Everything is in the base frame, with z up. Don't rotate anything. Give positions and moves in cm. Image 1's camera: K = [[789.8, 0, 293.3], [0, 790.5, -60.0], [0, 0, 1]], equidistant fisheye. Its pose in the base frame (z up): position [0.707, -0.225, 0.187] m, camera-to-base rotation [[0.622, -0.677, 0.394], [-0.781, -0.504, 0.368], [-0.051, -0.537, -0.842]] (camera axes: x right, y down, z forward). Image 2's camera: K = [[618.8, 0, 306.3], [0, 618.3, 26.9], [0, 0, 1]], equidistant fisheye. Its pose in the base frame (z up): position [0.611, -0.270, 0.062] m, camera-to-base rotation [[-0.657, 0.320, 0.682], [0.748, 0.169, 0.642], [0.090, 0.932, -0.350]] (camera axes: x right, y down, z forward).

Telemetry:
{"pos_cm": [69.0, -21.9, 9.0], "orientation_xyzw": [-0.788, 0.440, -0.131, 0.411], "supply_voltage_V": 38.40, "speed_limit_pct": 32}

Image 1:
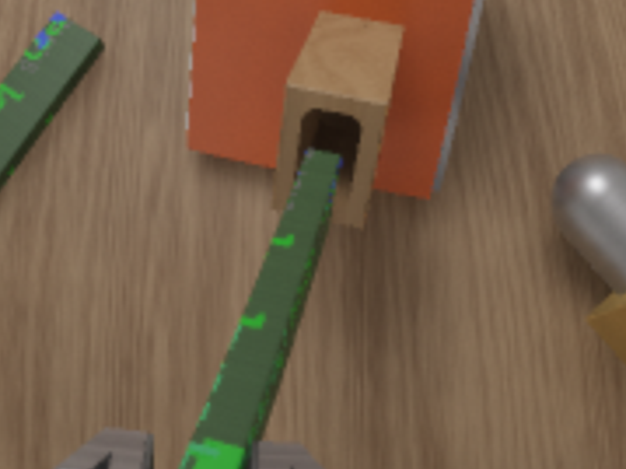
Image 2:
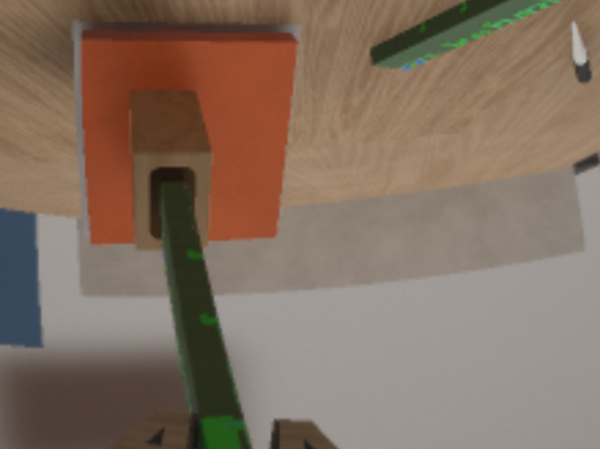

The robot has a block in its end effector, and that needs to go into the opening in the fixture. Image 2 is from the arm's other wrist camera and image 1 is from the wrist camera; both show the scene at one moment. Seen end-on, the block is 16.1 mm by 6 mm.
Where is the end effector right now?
[69.0, -21.9, 9.0]
